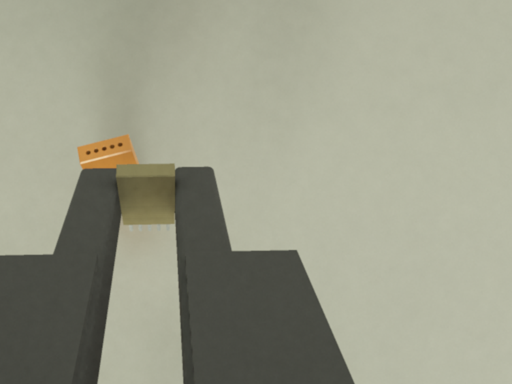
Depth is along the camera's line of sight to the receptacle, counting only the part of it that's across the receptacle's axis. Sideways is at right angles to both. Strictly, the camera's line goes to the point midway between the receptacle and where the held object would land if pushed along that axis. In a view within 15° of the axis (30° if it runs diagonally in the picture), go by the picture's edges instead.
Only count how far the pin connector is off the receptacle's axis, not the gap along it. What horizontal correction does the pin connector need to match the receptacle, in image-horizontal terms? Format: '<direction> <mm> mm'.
left 3 mm

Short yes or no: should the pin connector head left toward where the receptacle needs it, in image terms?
Yes

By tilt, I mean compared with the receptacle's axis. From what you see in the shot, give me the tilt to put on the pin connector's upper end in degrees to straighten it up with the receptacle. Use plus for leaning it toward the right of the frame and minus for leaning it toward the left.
-7.7°

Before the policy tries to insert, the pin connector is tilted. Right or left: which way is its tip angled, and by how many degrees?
Left, 7.7 degrees

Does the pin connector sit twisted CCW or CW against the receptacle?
It sits twisted 10.9° CW.

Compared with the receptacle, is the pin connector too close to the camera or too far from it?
Too close

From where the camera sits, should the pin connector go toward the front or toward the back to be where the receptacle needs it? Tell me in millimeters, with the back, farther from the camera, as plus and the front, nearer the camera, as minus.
+34 mm

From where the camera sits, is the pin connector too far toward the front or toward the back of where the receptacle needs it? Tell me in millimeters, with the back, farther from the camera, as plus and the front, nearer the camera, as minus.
-34 mm
